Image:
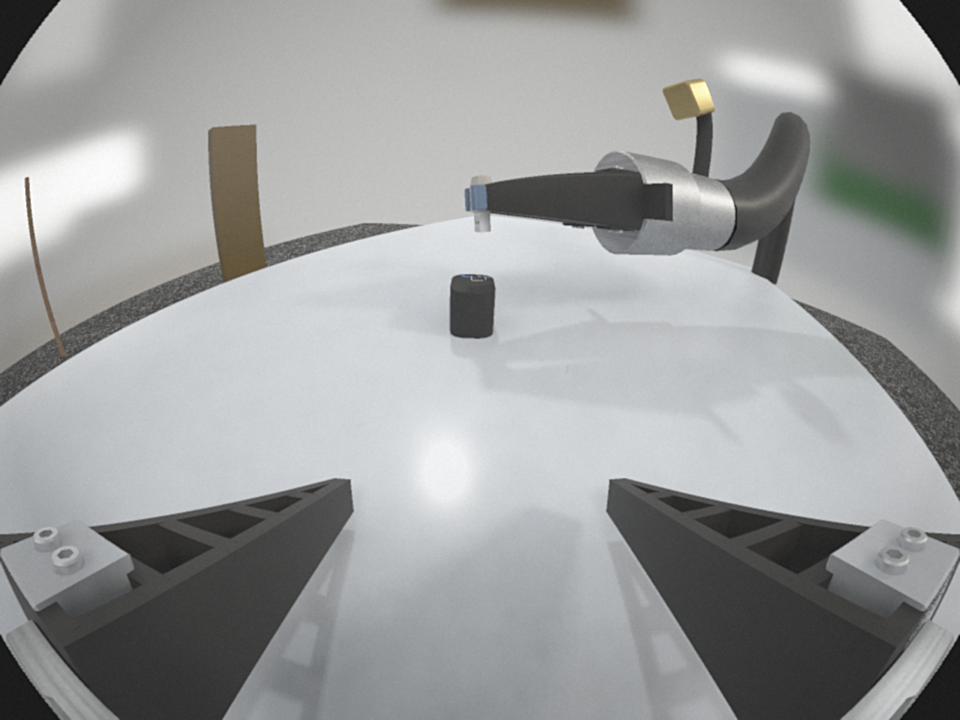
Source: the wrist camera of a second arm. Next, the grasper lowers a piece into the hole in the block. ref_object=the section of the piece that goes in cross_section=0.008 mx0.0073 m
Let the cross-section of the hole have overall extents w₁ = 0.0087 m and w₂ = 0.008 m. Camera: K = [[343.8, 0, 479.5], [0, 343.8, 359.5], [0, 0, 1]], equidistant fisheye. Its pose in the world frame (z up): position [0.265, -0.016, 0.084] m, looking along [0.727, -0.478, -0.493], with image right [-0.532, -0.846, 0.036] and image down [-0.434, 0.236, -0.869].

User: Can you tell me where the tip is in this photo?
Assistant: [483, 231]

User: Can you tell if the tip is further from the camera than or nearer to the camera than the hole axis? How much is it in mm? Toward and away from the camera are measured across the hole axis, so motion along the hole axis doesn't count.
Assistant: further, 3.4 mm

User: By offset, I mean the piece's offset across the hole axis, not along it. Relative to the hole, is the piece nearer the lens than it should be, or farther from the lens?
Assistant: Farther

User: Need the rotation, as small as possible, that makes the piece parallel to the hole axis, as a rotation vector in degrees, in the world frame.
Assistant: [1, -7, 0]

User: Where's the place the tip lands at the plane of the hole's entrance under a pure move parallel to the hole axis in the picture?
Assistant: [481, 276]

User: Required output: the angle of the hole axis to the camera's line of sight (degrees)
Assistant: 74°

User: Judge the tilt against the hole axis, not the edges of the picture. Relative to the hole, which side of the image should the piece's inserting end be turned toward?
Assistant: Left

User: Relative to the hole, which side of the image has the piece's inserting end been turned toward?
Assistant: Right

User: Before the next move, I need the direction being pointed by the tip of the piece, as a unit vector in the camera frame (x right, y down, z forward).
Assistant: [0.05, 0.91, 0.40]

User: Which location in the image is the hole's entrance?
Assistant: [478, 278]

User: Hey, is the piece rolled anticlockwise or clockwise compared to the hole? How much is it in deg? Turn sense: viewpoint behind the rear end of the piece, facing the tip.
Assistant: Hard to tell from this view: probably between 15° anticlockwise and 49° anticlockwise. I'd look again from closer, or from another side.

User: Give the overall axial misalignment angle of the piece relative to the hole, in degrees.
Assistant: 8°
